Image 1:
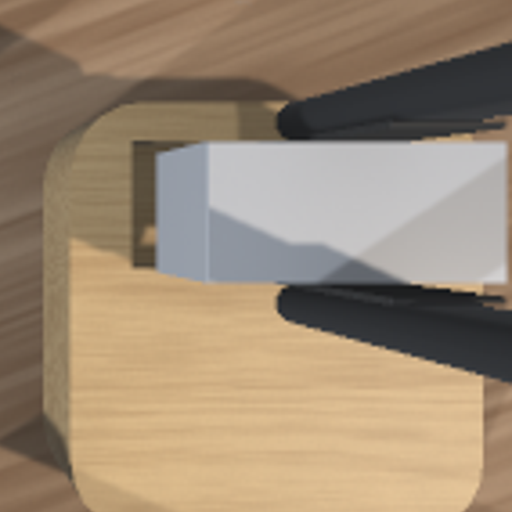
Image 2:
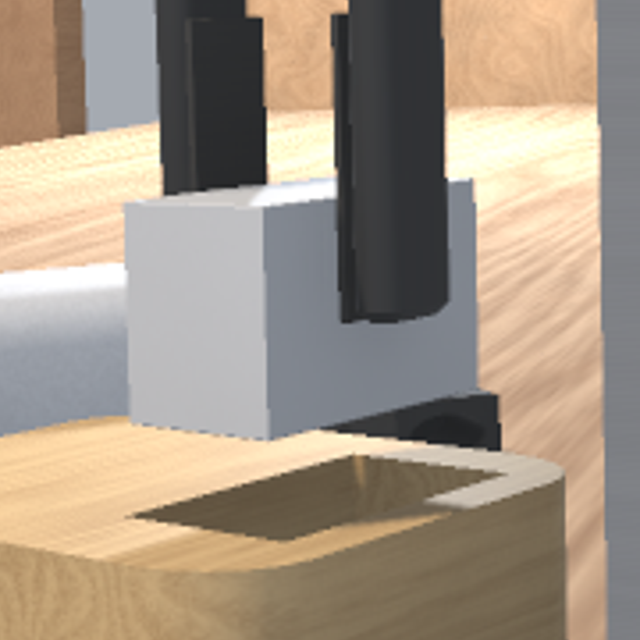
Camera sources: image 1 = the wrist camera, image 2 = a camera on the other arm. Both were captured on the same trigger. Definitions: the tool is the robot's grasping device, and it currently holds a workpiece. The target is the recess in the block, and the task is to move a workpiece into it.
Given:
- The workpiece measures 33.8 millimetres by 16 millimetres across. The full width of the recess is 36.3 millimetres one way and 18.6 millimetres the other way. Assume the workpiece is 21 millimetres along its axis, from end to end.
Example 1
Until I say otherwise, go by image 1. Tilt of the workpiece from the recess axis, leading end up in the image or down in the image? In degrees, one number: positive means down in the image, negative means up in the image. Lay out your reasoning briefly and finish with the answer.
Leading end at [282, 213]
20 mm back along its center line: [354, 212]
If it were straight, that would be at [354, 212]
The difference has a component of 0.5 px up in the image
At about 8.79 px/mm, that's 0.5 / 8.79 = 0.1 mm
Its back end leans asin(0.1 / 20) = 0° that way
Final answer: 0
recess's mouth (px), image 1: [258, 204]
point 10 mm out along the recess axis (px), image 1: [287, 203]
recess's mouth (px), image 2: [322, 494]
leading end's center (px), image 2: [309, 406]
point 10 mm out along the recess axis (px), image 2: [319, 390]
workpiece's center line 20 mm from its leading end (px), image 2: [304, 197]
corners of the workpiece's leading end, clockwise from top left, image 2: [130, 424], [344, 376], [478, 389], [268, 442]
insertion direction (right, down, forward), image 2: [0.04, 1.00, 0.08]
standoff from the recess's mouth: 8.4 mm
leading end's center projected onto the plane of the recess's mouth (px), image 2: [311, 492]
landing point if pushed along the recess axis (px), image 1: [258, 213]
